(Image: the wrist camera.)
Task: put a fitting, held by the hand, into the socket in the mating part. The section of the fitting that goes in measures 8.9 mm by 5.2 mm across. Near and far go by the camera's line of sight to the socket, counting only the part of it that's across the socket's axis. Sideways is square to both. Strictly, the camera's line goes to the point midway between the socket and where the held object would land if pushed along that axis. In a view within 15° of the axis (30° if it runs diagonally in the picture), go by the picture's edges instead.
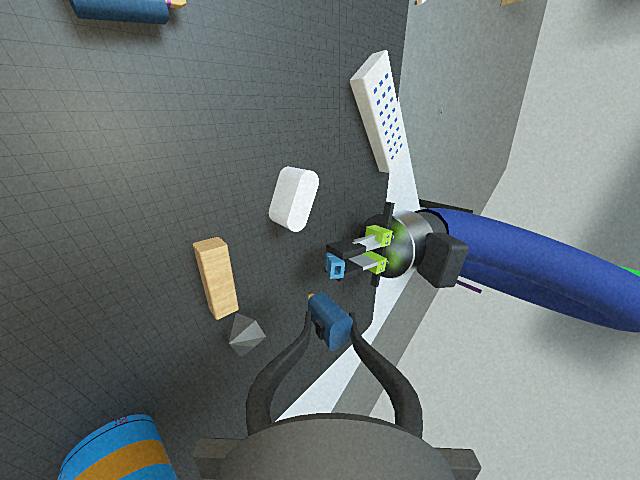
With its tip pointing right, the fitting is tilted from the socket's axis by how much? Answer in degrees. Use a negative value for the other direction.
-16
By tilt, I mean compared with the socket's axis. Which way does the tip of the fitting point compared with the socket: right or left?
Left
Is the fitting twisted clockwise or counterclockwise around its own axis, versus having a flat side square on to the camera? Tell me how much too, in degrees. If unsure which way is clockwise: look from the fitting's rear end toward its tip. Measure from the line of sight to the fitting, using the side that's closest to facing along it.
Hard to tell from this view: somewhere between 44° clockwise and 14° clockwise. A closer look or another angle would help.
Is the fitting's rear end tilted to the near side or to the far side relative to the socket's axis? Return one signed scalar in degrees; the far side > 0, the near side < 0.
7
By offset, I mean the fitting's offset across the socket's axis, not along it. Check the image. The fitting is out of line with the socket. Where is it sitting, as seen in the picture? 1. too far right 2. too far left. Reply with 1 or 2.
2
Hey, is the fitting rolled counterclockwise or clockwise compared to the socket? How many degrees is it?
Unclear from this view: probably between 1° clockwise and 30° counterclockwise. A closer look or another angle would help.
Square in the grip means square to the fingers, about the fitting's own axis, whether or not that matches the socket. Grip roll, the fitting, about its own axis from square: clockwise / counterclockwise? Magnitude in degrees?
Unclear from this view: probably between 24° clockwise and 7° counterclockwise. A closer look or another angle would help.
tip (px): (310, 296)
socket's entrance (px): (337, 270)
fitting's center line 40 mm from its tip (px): (336, 328)
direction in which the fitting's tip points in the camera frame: [-0.50, -0.34, 0.80]
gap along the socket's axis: 22.1 mm
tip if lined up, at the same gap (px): (345, 283)
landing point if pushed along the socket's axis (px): (306, 282)
